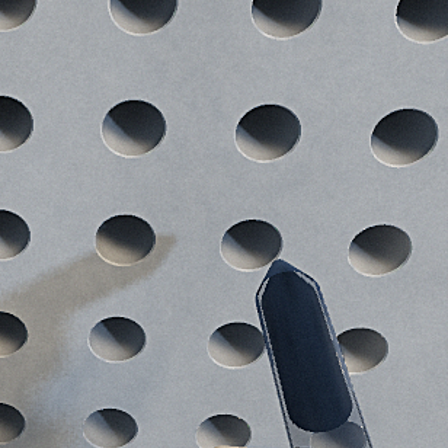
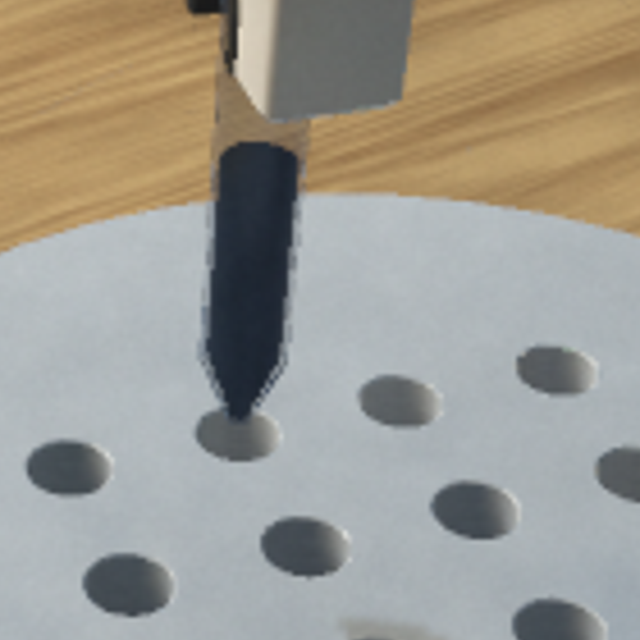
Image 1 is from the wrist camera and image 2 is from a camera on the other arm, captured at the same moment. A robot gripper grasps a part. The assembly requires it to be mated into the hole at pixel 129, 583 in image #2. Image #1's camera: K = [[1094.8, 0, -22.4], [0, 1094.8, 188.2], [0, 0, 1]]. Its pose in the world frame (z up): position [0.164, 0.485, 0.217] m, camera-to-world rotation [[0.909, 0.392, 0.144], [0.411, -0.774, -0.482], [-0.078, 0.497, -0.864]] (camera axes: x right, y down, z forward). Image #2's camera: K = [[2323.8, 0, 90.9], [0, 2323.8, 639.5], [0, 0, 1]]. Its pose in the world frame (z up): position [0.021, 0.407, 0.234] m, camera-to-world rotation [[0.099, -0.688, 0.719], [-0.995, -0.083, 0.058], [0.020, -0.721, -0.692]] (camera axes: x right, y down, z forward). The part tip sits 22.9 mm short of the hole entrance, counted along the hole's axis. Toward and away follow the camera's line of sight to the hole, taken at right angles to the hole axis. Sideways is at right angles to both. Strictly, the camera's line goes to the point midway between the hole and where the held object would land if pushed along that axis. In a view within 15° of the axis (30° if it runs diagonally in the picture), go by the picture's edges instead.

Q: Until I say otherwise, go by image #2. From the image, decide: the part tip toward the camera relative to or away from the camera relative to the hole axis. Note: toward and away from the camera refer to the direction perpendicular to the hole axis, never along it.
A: away
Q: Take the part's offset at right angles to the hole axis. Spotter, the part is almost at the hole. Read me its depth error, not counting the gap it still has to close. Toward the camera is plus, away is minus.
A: -5 mm
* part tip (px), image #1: (279, 265)
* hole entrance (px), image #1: (267, 133)
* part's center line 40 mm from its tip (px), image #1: (326, 430)
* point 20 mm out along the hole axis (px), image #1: (285, 189)
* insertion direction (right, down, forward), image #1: [0.08, -0.50, 0.86]
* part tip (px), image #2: (238, 419)
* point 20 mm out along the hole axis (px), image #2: (135, 459)
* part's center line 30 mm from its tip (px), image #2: (255, 206)
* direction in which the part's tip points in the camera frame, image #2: [-0.02, 0.72, 0.69]
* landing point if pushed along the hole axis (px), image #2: (226, 561)
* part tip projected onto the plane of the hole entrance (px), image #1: (259, 196)
